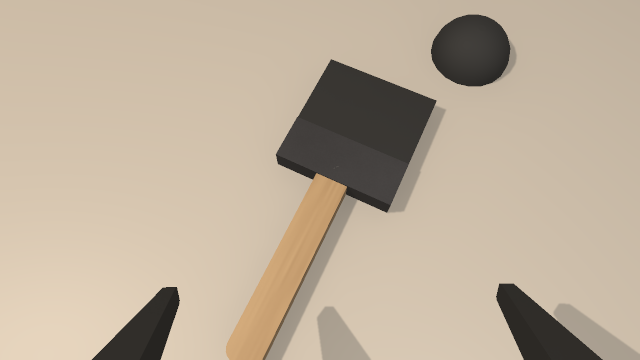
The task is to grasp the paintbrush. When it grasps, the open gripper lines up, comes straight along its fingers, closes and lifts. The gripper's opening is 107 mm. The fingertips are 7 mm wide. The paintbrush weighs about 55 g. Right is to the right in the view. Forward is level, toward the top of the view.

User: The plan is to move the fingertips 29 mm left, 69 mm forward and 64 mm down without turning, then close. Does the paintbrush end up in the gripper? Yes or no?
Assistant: No
